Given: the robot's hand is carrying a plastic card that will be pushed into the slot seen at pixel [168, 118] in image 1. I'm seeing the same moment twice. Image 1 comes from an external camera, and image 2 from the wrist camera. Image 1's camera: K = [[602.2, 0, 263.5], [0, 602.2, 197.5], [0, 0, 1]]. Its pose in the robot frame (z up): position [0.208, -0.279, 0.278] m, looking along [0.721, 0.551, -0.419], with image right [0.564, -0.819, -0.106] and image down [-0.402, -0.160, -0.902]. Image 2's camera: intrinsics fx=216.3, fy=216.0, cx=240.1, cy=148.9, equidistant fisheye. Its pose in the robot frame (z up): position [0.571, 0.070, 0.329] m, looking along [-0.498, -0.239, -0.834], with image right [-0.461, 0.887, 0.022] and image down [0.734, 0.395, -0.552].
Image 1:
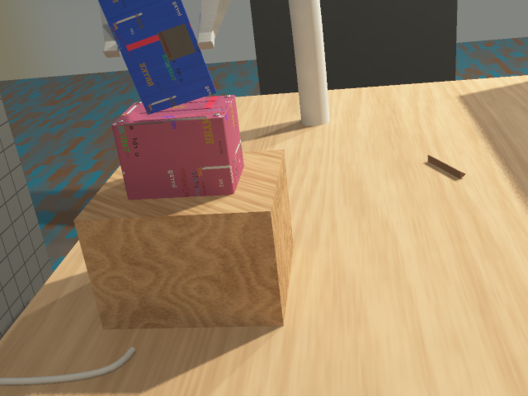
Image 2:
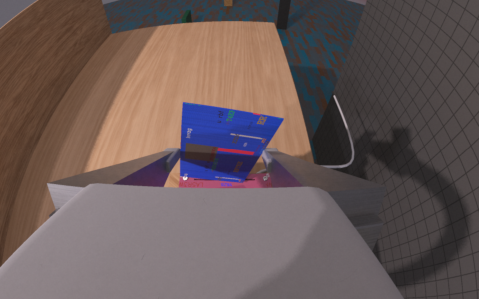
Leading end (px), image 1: [181, 104]
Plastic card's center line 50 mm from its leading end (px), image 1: [154, 36]
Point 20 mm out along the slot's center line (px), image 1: [163, 91]
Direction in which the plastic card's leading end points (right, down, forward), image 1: [0.33, 0.87, 0.37]
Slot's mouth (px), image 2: [224, 179]
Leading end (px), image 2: [211, 179]
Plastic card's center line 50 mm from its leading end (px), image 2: [222, 147]
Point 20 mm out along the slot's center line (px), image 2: [223, 168]
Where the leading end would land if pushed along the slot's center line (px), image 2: [212, 184]
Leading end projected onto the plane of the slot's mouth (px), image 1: [183, 115]

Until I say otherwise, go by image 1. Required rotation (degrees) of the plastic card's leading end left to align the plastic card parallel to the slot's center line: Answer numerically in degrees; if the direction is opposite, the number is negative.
+12

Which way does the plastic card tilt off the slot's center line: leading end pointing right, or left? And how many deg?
Right, 12°

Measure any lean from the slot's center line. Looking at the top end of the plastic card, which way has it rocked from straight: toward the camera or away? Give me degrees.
Away from the camera, 4°

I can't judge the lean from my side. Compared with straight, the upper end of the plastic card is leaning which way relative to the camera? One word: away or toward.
away

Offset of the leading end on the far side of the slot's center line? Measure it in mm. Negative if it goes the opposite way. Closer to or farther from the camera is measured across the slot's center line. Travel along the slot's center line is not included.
+1.2
